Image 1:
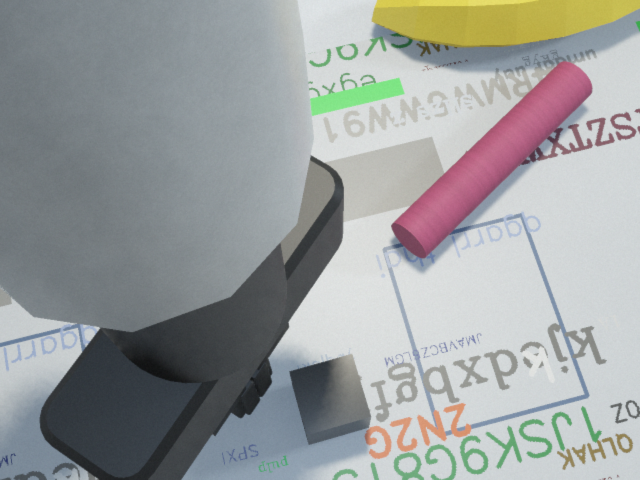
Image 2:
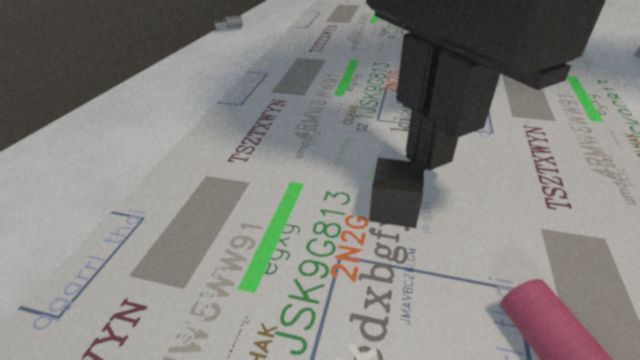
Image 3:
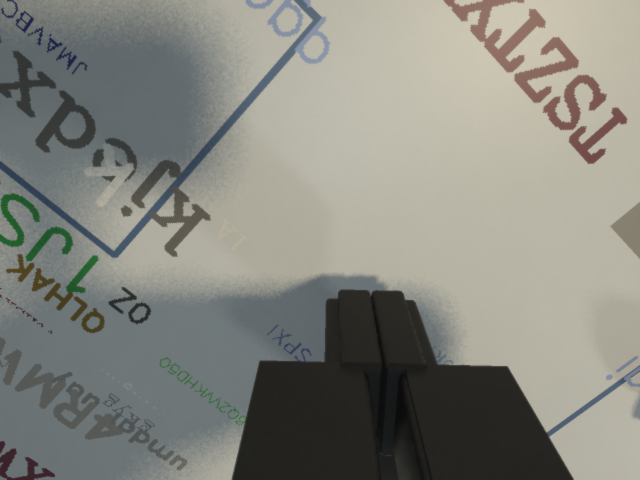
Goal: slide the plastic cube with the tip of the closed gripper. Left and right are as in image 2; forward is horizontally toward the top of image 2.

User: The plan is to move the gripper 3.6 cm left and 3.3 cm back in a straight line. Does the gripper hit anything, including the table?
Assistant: Yes.
